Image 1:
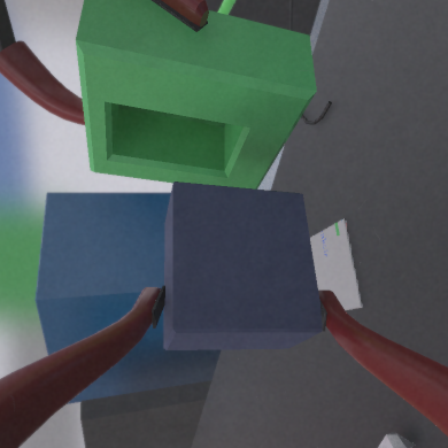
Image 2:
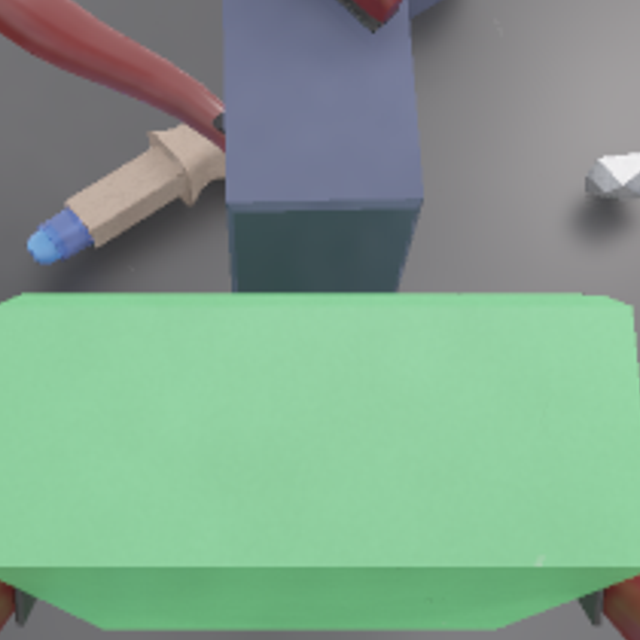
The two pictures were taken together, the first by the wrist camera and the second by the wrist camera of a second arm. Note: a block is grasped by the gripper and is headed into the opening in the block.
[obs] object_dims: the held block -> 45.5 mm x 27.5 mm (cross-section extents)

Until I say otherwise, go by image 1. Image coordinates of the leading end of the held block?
(230, 206)
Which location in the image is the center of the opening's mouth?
(174, 145)
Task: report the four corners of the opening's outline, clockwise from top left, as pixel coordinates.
(110, 107), (243, 130), (224, 174), (111, 158)
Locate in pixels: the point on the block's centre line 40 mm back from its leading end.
(237, 312)
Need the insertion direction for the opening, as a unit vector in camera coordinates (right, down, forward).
[-0.01, -0.92, 0.39]
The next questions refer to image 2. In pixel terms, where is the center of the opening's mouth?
(332, 385)
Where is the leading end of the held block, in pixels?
(317, 280)
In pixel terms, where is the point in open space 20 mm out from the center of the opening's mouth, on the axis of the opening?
(330, 247)
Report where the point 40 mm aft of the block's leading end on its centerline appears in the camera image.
(307, 69)
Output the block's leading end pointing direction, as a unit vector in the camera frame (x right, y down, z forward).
[0.03, 0.95, -0.31]
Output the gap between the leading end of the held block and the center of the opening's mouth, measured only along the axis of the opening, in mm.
24.6 mm
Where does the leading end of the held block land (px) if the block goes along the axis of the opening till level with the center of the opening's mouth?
(318, 429)
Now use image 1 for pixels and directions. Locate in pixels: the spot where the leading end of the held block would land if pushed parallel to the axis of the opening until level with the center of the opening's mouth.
(230, 152)
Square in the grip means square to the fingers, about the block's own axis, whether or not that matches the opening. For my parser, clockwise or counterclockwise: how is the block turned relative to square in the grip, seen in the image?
clockwise
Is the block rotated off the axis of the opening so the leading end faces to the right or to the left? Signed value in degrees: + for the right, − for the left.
-3
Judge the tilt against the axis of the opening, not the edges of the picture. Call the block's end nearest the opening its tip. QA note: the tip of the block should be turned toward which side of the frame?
Right
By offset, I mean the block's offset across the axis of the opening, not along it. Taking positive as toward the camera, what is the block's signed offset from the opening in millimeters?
-2.9 mm
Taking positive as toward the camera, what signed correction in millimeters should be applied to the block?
+2.9 mm
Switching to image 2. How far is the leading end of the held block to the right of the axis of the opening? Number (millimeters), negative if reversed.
-2.1
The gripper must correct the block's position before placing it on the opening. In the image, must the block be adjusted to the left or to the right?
To the right
